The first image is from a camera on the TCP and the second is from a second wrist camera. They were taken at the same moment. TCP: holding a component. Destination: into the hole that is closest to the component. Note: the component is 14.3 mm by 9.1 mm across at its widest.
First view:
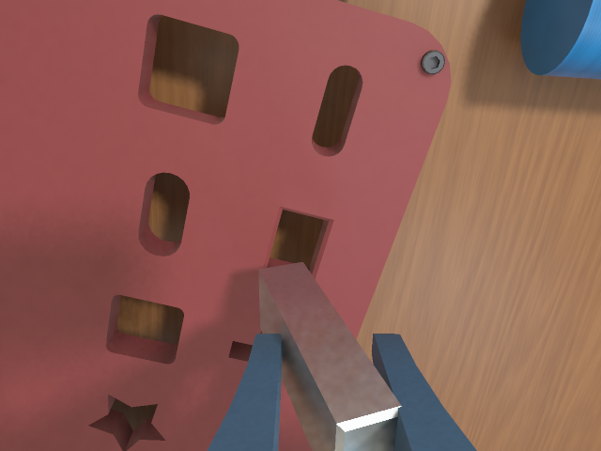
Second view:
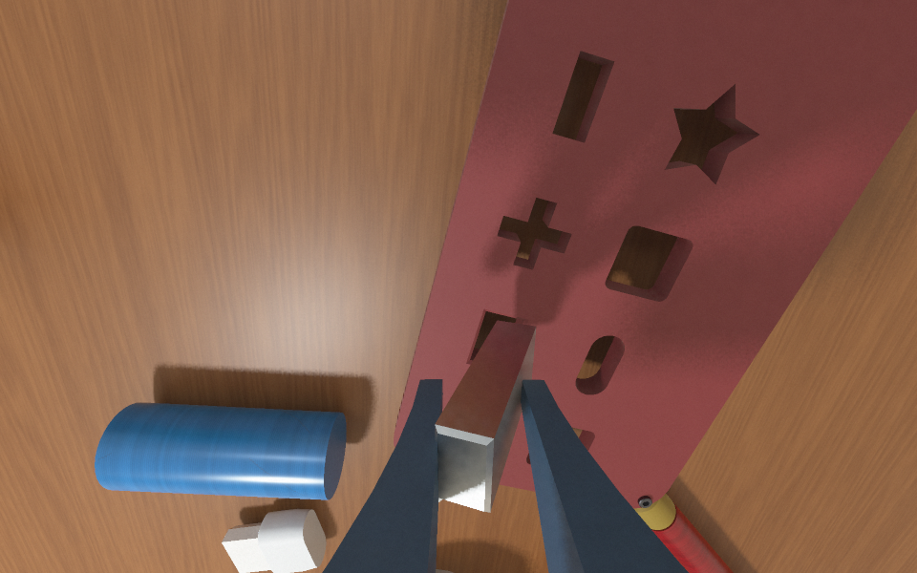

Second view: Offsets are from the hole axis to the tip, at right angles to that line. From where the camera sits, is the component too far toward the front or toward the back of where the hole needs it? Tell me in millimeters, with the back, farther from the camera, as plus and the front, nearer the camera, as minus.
-4 mm
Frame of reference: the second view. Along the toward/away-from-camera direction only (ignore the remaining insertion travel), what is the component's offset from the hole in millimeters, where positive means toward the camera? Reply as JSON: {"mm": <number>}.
{"mm": 4}
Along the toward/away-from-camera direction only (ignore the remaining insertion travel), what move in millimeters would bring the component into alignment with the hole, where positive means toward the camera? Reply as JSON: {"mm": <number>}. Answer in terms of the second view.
{"mm": -4}
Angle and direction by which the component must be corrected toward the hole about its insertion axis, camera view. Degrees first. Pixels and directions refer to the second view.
15° clockwise
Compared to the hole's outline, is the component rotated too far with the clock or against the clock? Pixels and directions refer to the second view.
against
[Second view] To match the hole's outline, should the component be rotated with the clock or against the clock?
with
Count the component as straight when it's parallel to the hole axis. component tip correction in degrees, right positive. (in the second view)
-18
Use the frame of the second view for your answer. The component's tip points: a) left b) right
b
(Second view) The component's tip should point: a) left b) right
a
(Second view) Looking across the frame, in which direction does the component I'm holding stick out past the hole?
To the right.
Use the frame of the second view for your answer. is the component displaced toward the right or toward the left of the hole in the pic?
toward the right
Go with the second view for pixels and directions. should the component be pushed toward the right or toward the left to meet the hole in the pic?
toward the left
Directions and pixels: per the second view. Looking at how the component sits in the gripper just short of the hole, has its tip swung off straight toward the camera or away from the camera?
Its tip has swung 7° away from the camera.
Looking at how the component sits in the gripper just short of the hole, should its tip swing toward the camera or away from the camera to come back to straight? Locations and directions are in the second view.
Its tip should swing 7° toward the camera.
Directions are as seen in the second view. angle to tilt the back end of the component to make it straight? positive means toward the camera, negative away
-7°
